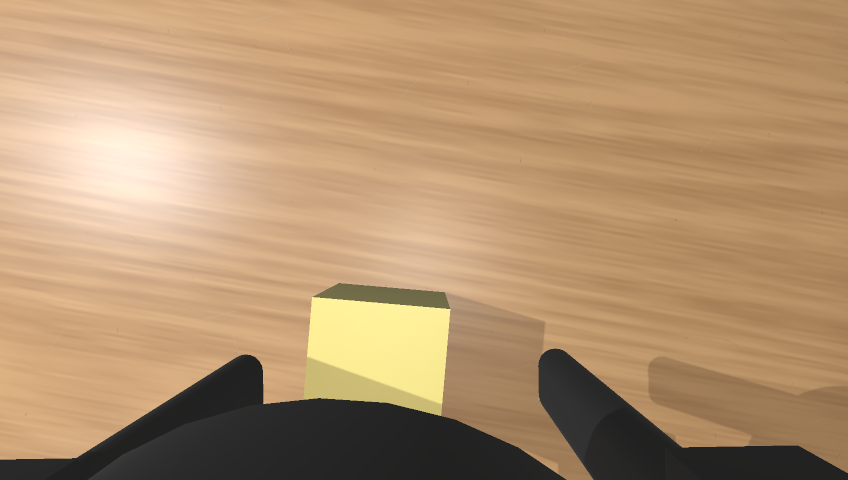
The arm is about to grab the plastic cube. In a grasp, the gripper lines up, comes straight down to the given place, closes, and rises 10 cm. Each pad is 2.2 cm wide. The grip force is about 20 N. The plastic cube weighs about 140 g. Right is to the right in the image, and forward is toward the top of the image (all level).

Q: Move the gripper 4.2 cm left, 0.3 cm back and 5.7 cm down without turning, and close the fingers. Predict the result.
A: A finger hits the plastic cube on the way in.

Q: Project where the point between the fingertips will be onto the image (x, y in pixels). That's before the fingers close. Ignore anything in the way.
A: (319, 350)

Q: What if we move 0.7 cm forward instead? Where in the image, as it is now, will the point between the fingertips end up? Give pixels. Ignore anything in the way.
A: (400, 360)

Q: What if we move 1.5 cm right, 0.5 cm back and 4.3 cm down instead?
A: (440, 360)

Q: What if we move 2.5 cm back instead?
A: (400, 453)

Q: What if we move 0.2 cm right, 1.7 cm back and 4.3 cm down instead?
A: (410, 389)
